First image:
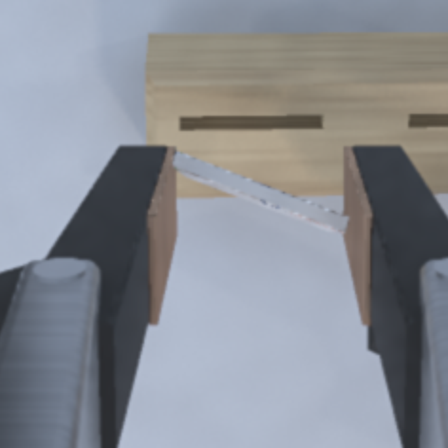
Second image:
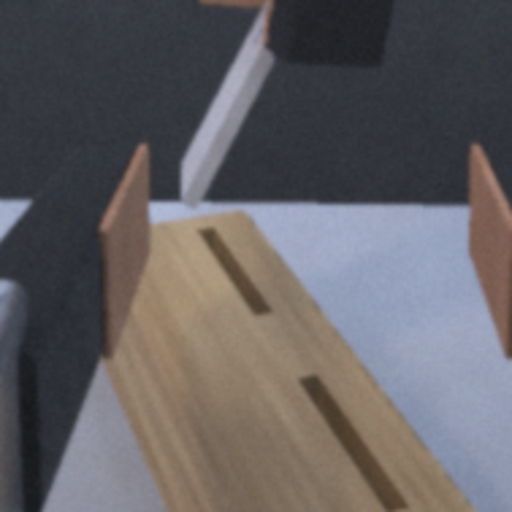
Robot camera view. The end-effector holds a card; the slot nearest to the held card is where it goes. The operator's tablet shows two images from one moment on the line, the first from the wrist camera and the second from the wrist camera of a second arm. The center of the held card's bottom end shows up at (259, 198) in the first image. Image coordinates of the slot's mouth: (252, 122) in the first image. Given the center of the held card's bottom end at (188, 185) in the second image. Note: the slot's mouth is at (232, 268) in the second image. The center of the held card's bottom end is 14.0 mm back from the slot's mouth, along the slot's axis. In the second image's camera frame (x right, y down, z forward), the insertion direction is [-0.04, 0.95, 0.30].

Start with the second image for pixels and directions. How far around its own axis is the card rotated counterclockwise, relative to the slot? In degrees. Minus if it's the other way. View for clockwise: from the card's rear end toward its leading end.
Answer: -21

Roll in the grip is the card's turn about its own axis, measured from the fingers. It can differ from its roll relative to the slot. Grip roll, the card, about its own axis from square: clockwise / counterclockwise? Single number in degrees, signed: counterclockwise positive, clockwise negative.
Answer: -21

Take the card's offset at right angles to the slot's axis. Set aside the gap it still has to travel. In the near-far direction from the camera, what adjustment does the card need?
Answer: Move it farther from the camera.

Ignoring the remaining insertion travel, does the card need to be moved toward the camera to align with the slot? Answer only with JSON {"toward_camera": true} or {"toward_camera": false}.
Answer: {"toward_camera": false}

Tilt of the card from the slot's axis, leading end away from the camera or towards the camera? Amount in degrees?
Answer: 15° towards

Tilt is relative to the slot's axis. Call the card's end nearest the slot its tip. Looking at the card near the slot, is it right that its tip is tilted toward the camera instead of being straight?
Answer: Yes

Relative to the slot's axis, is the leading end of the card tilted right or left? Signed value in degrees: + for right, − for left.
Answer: -26
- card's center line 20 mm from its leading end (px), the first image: (259, 194)
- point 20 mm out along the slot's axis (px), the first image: (260, 177)
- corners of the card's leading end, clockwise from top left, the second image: (181, 163), (194, 170), (195, 210), (180, 202)
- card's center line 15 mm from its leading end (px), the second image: (240, 85)
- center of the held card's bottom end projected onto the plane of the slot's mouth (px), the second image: (186, 278)
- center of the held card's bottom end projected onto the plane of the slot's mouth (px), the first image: (254, 159)
